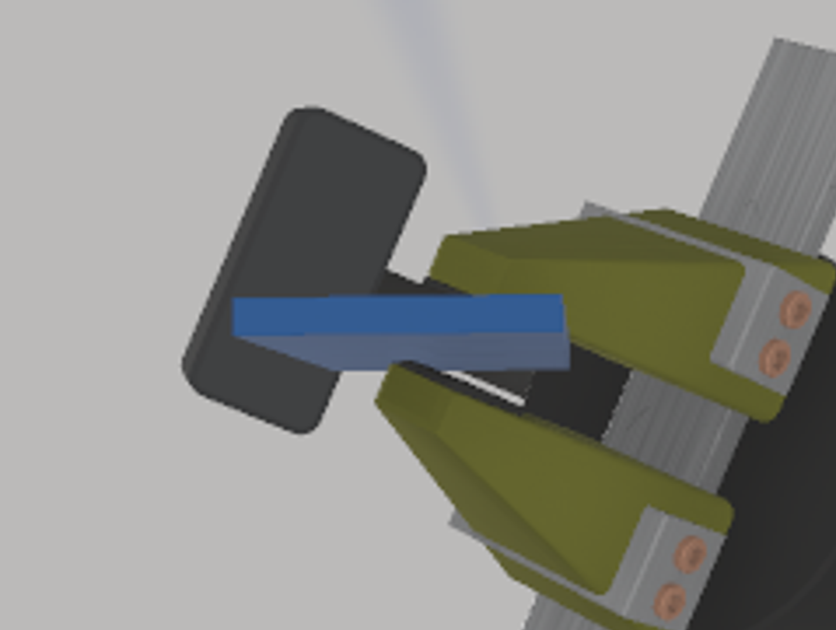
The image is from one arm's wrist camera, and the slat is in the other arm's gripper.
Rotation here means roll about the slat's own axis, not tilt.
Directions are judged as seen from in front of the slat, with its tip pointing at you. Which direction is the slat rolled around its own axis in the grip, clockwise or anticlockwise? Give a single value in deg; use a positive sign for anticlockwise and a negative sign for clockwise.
+24

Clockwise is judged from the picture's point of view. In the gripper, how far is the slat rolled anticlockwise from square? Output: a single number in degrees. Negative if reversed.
+24
